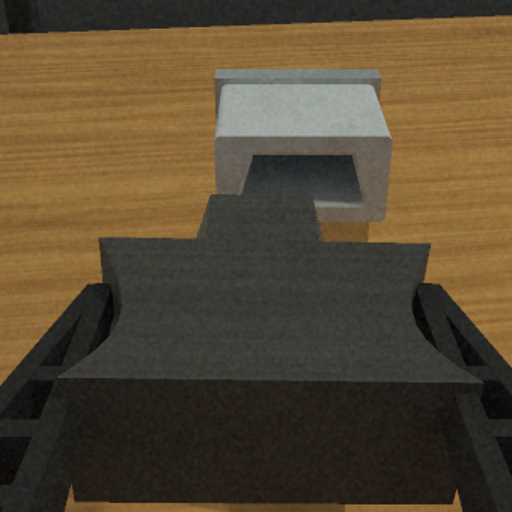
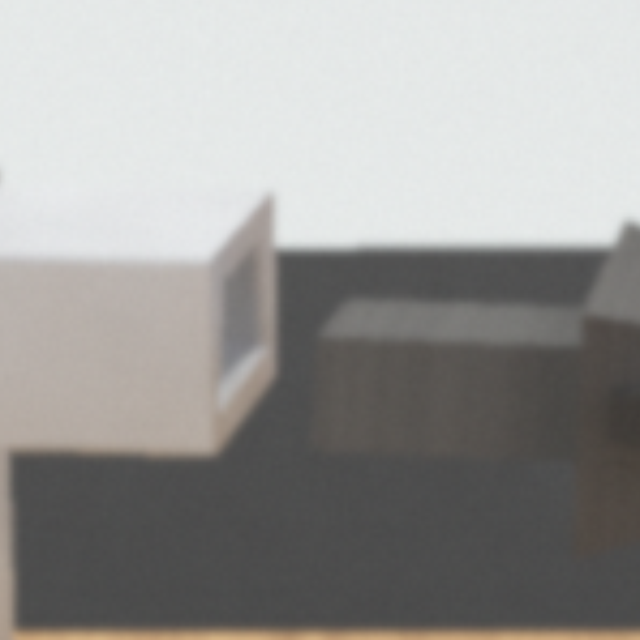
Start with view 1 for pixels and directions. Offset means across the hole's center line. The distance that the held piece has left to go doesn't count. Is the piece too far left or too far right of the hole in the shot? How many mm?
Left, 8.1 mm

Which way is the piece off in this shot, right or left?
It's off to the left.

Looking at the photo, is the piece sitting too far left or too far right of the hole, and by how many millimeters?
Too far left, 8.1 mm

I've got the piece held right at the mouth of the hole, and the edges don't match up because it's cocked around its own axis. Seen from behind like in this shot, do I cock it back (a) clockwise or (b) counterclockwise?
b

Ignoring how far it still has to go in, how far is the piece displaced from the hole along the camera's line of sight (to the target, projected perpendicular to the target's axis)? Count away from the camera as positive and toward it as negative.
+2.4 mm
